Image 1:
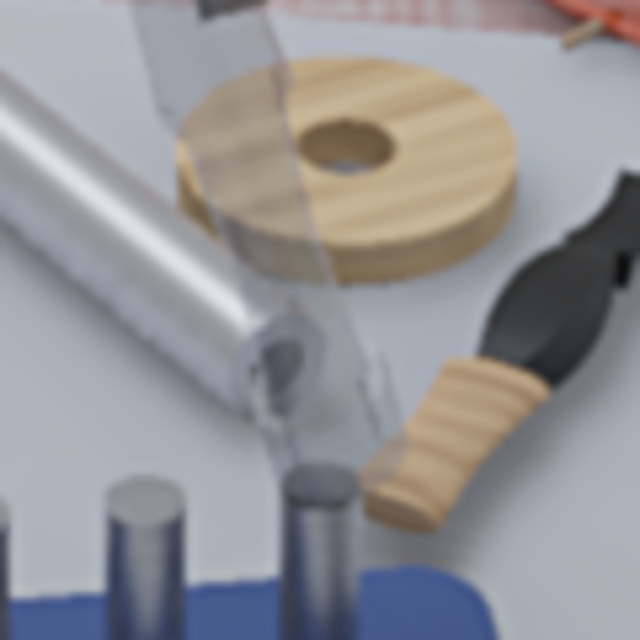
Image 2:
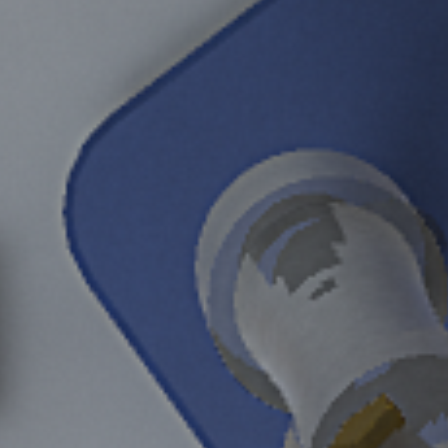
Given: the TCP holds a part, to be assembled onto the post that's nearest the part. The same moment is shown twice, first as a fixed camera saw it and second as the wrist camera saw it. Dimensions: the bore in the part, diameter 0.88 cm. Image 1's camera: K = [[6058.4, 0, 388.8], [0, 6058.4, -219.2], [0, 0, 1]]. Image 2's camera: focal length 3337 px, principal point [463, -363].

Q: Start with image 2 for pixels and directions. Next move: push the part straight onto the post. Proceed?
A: No. Tilt the part's tail end 15 deg left and 7 deg up in the image, pivoting on its leading end. Shift the part 1 mm right and 2 mm down in the image. Then guide it straight on.
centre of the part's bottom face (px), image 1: [340, 453]
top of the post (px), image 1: [320, 485]
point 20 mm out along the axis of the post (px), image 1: [322, 324]
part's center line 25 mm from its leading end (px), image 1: [284, 280]
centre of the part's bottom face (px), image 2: [310, 264]
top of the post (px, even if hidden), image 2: [339, 285]
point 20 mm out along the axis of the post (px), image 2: [288, 310]
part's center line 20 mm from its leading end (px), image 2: [348, 333]
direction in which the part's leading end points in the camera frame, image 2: [-0.15, -0.01, 0.99]
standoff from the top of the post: 4 mm
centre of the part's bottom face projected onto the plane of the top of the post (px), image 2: [319, 260]
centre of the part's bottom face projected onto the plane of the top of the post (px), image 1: [339, 483]
